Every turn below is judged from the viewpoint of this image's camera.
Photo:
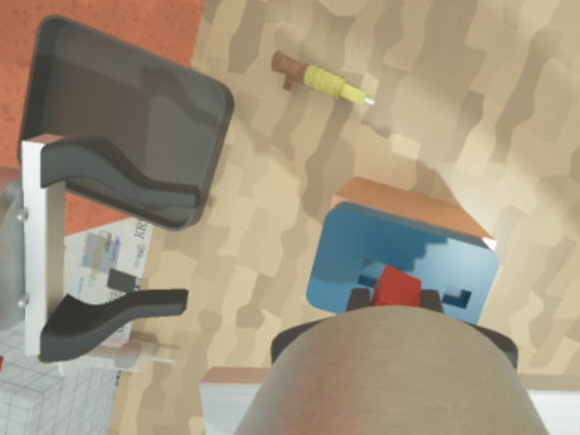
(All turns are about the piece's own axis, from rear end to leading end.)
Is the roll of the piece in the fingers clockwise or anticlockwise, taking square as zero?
clockwise
